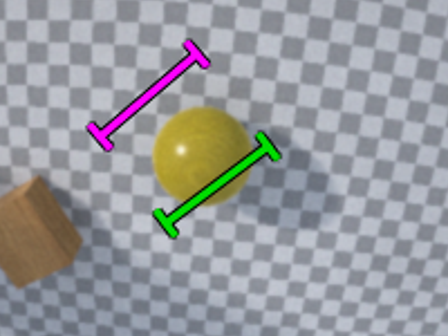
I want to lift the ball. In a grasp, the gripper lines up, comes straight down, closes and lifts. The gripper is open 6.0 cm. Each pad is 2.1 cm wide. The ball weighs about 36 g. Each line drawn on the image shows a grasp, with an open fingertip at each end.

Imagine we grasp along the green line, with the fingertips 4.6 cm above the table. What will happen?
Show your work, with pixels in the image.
Open fingertips: (165, 223) and (268, 146)
Way in: clear.
The fingers overlap it by 0.2 cm from their tips.
They meet a corner or a slope.
That's too steep for friction to hold.
Answer: It slips out as the fingers close.
